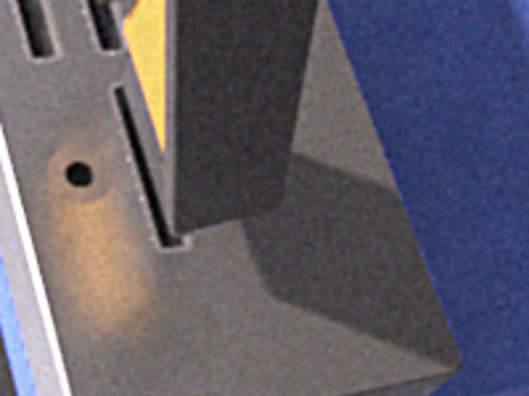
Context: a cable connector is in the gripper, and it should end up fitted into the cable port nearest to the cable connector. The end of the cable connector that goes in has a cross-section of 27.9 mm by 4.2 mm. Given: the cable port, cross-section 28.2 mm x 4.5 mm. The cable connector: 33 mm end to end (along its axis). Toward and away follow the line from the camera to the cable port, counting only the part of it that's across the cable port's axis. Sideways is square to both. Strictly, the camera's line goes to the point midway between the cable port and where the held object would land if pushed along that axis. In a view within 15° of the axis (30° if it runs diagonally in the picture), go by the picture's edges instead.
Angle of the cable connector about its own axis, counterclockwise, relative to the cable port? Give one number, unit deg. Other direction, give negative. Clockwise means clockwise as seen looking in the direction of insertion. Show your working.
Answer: Across its leading end, its midline runs from [145, 156] to [171, 153]
Matched to the cable port, that would run from [145, 156] to [171, 153]
So it's rolled about 0°
=> 0
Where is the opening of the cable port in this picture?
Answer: [149, 164]
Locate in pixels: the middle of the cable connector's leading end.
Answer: [158, 154]
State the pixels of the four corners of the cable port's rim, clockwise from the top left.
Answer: [112, 87], [139, 84], [189, 244], [161, 249]
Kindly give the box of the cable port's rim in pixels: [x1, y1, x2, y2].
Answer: [112, 84, 189, 249]
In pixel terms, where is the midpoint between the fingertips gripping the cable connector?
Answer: [183, 89]
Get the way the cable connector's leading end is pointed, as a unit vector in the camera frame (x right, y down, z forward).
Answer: [-0.25, 0.44, 0.86]
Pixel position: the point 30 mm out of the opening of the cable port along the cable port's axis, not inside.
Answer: [198, 56]
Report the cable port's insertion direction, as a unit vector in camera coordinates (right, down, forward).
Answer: [-0.24, 0.41, 0.88]
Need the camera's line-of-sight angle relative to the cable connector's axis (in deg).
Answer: 35°
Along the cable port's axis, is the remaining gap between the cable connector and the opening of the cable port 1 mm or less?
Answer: No
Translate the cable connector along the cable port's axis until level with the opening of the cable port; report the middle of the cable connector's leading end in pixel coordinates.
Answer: [151, 169]
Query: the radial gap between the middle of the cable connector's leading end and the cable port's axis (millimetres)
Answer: 0.9 mm
